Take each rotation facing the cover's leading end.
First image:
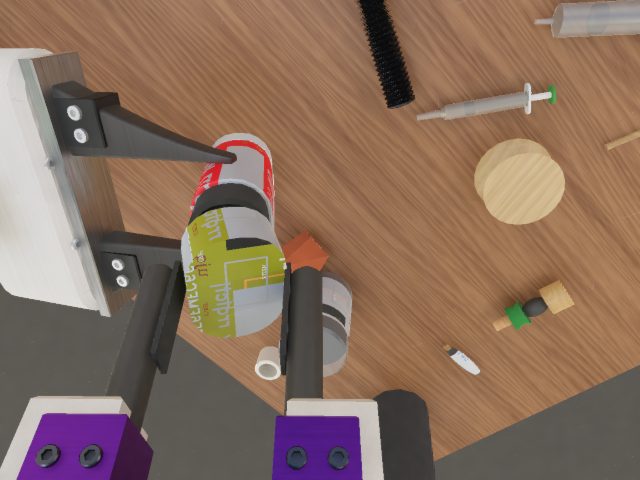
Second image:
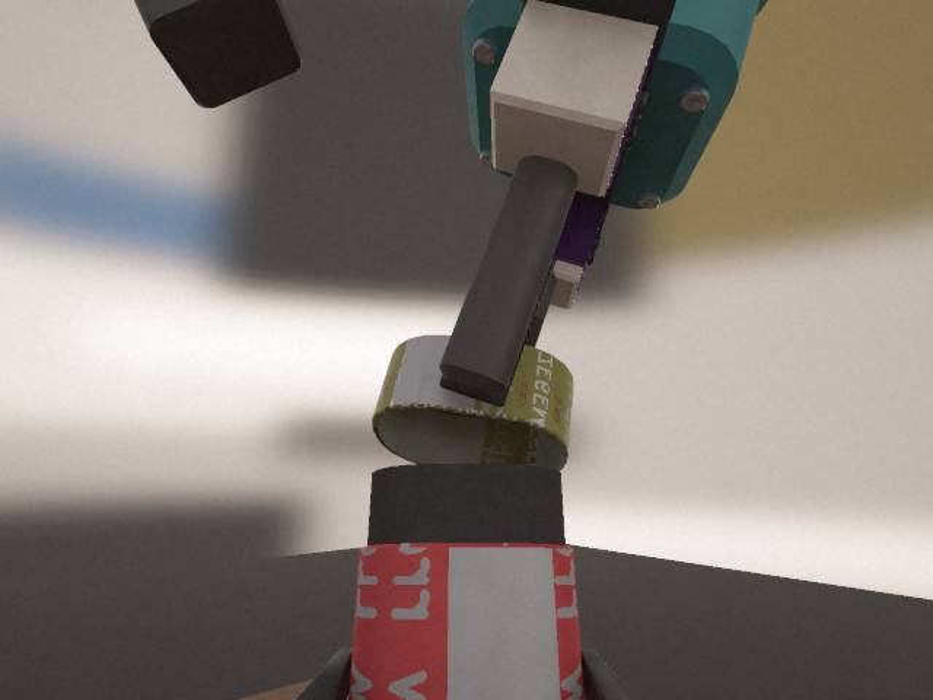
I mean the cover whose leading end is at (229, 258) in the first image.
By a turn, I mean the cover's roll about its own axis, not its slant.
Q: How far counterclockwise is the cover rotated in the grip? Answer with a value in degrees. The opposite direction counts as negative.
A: 2
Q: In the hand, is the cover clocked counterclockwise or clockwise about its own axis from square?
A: counterclockwise
